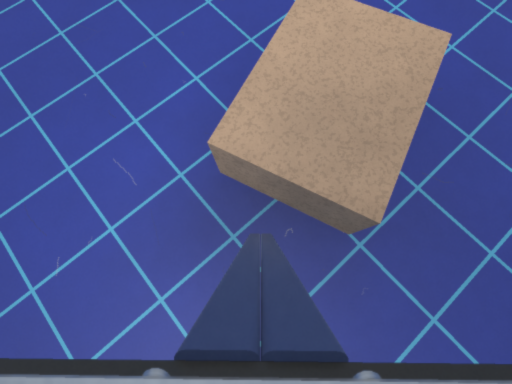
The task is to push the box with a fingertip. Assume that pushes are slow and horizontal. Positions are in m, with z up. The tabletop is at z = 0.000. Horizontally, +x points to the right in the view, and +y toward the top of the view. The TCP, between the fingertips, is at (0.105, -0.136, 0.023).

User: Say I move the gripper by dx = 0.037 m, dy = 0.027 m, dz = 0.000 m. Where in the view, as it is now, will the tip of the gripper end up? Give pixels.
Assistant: (337, 181)

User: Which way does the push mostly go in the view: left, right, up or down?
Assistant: right

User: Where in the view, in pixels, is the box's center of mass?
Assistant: (327, 108)

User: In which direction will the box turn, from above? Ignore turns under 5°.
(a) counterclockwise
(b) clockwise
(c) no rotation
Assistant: a

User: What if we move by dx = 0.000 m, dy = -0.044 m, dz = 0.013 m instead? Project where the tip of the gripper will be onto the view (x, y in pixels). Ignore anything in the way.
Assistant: (261, 363)

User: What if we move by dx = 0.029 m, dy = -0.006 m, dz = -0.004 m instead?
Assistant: (325, 253)
